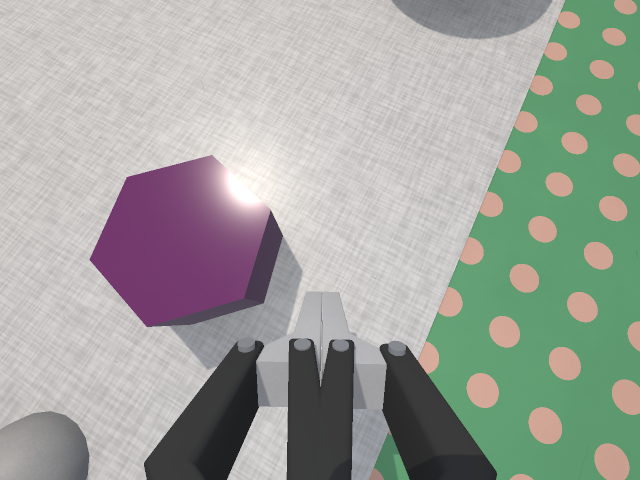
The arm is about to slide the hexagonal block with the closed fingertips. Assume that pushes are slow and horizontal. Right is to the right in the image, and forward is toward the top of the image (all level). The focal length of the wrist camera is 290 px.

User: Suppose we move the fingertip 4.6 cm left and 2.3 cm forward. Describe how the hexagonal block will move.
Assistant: It slides along with almost no turn.

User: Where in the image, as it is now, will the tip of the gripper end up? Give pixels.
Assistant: (215, 253)

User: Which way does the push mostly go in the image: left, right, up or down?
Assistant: left

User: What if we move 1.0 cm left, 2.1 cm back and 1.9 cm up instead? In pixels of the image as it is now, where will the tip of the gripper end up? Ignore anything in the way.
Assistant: (290, 372)
